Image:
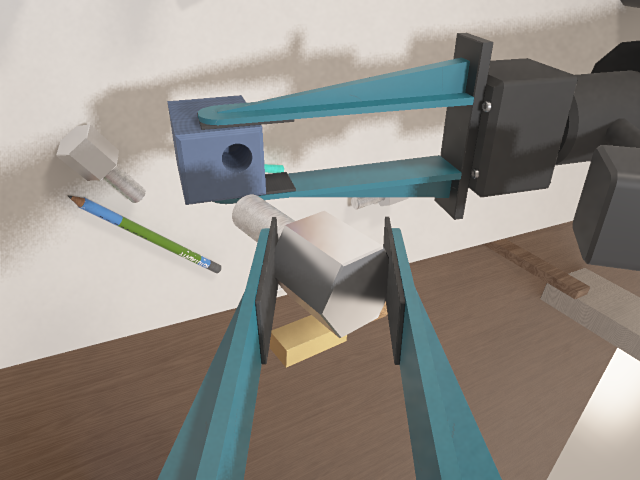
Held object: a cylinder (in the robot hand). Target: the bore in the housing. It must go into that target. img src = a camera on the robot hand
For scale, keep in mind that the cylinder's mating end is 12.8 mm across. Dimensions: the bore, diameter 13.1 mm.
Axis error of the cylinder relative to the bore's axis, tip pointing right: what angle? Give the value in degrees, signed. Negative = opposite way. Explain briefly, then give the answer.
Tip at (247, 211)
50 mm back along its center line: (340, 278)
If it were straight, that would be at (282, 297)
The difference has a component of 61.0 px right
At about 3.68 px/mm, that's 61.0 / 3.68 = 16.6 mm
Its rear end leans asin(16.6 / 50) = 19° that way, so its tip points left
Final answer: -19
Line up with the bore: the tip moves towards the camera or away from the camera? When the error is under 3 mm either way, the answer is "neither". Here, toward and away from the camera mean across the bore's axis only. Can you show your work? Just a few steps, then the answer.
Tip at (247, 211), bore at (237, 158)
Gap along the axis ≈ 49.2 mm
Pushed straight in, it lands at (224, 157)
Its miss has a component of 5.1 px towards the camera
Scale that way ≈ 2.22 px/mm
Offset = 5.1 / 2.22 = 2.3 mm
Final answer: neither
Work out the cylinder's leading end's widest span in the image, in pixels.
32 px
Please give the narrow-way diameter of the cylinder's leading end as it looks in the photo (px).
25 px
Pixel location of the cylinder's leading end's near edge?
(241, 198)
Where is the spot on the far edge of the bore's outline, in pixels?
(242, 171)
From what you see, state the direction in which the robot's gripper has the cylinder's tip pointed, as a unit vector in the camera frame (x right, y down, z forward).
[-0.62, -0.41, 0.67]
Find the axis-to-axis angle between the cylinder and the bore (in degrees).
20°
